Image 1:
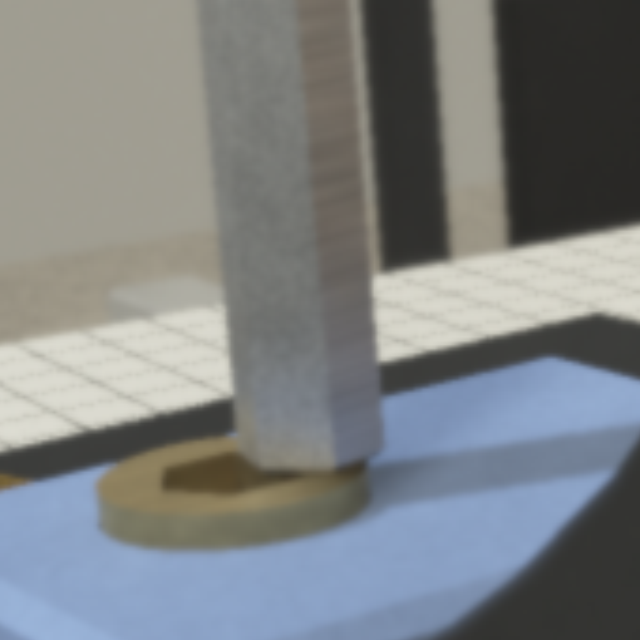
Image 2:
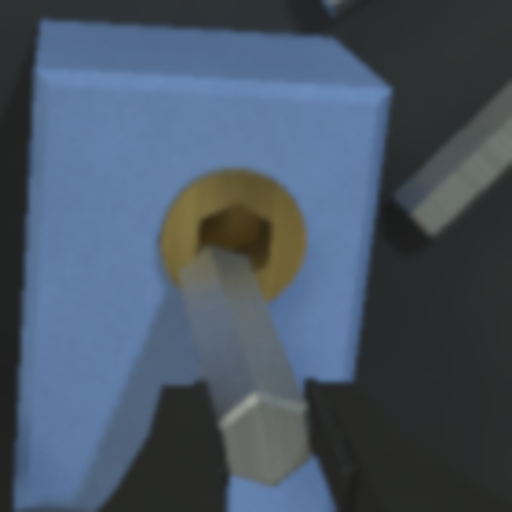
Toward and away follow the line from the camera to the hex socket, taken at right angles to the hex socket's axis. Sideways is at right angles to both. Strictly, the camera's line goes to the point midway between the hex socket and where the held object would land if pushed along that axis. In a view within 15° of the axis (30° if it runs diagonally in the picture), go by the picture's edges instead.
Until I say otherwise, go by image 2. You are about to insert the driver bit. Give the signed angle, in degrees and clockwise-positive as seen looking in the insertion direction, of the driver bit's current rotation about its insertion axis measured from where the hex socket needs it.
-16.0°

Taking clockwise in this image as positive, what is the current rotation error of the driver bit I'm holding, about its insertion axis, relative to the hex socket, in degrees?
-16.0°

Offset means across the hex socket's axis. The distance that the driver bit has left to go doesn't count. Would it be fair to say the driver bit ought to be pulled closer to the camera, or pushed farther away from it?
pulled

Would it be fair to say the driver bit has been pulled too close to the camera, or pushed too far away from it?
pushed

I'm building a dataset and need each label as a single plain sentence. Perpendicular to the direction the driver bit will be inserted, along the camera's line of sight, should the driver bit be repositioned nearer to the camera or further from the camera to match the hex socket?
It should be repositioned nearer to the camera.

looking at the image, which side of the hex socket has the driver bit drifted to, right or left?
left

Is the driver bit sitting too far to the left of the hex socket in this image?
Yes

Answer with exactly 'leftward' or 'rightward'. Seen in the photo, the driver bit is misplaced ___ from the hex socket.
leftward
